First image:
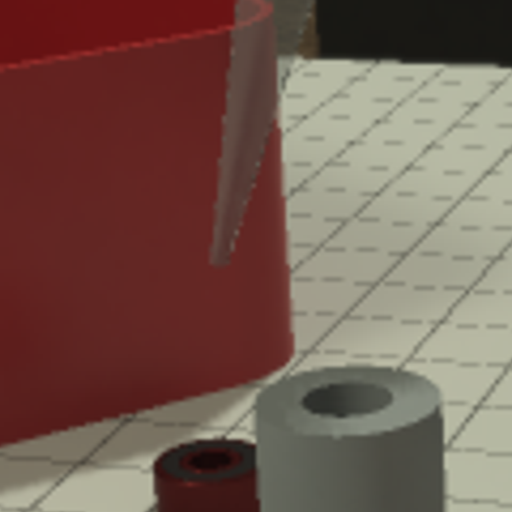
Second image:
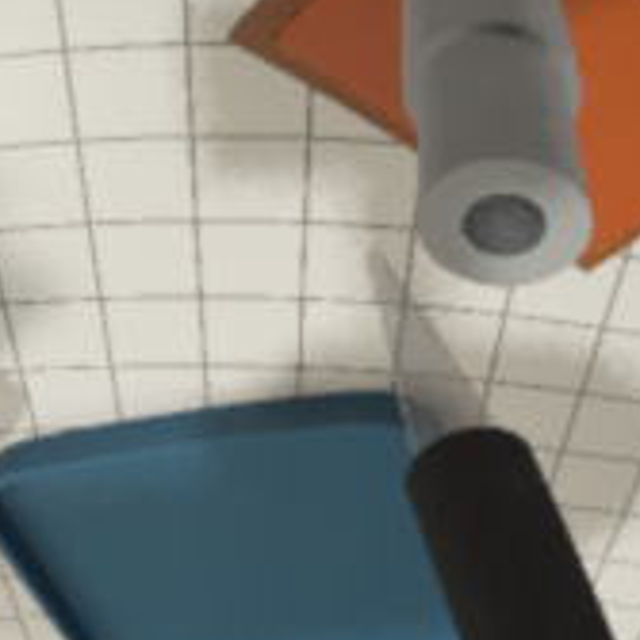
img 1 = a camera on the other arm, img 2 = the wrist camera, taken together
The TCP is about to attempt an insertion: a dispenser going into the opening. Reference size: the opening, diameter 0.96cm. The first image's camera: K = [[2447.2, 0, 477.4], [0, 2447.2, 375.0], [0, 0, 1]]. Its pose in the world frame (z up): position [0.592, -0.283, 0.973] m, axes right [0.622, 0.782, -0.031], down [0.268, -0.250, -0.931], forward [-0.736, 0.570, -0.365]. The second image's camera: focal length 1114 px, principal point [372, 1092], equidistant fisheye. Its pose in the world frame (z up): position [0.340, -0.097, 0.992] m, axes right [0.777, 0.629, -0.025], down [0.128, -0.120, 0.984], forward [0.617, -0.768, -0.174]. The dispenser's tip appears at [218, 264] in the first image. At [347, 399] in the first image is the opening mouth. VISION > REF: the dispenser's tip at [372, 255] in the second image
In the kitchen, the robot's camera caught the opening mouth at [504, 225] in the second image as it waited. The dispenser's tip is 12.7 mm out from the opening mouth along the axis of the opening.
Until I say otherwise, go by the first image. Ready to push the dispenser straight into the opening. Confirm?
Not yet. Tilt the dispenser's rear end 14.9 deg to the left and 2.5 deg away from the viewer, pivoting on its tip. Move the dispenser 12 mm to the right and 8 mm toward the viewer. Then guide it straight in.
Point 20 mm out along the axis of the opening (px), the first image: [337, 214]
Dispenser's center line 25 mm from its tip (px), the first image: [266, 35]
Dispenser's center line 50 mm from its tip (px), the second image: [523, 605]
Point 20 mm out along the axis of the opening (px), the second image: [513, 330]
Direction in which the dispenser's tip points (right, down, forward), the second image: [-0.23, -0.95, 0.21]
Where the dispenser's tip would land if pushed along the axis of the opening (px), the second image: [375, 192]
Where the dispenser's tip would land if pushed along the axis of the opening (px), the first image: [227, 378]
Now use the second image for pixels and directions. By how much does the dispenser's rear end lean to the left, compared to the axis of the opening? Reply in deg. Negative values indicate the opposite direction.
-15.0
